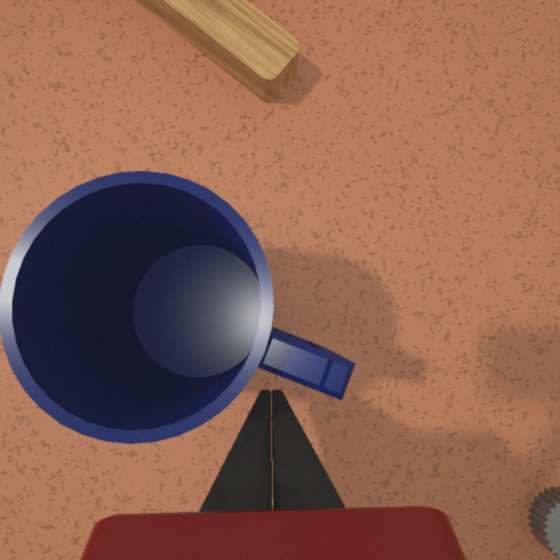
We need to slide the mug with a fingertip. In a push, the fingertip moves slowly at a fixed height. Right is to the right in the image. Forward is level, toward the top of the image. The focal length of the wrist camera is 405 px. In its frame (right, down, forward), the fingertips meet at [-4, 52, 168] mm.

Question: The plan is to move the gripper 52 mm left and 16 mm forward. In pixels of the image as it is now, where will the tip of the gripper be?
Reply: [146, 365]

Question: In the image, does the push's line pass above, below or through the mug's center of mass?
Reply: Below it

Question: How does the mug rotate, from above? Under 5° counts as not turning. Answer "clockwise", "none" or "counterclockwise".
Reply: clockwise
